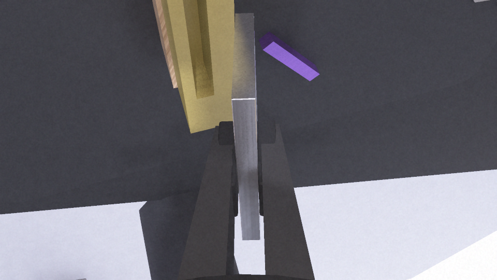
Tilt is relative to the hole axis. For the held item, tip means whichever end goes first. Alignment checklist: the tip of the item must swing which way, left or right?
left

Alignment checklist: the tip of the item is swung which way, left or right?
right

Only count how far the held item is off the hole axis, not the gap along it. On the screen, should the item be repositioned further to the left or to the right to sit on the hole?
It should be repositioned further to the left.

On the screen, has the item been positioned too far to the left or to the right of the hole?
It has been positioned too far to the right.

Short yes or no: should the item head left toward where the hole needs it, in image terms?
Yes

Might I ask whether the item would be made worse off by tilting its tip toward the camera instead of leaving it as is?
No

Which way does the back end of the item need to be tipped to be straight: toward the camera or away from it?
The back end needs to be tipped away from the camera.

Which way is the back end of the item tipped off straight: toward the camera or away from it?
The back end is tipped toward the camera.
